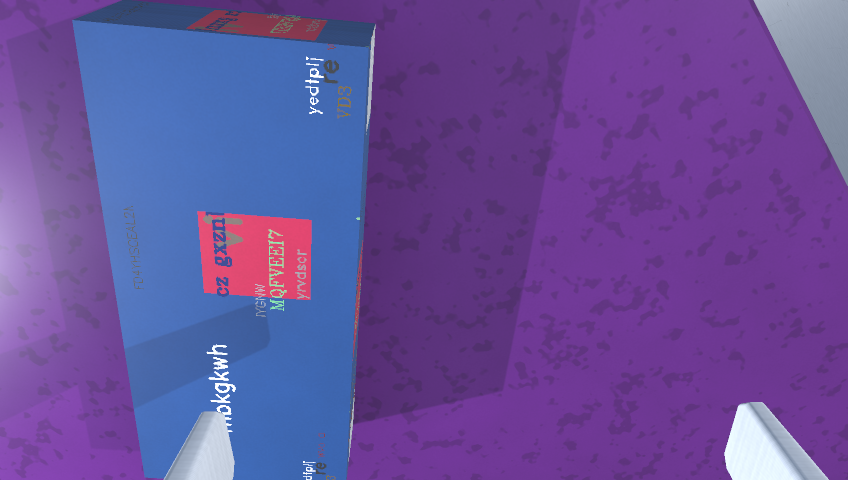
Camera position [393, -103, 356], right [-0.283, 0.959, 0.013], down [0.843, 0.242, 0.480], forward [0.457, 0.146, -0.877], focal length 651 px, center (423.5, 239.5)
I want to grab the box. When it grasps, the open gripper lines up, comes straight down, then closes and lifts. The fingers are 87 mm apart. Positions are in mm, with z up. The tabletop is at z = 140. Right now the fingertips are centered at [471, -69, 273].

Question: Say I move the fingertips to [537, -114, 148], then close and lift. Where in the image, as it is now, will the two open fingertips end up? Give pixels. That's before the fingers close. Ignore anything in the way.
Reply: [167, 290] and [397, 286]

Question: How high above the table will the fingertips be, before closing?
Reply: 8 mm

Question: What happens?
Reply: A finger hits the box on the way in.
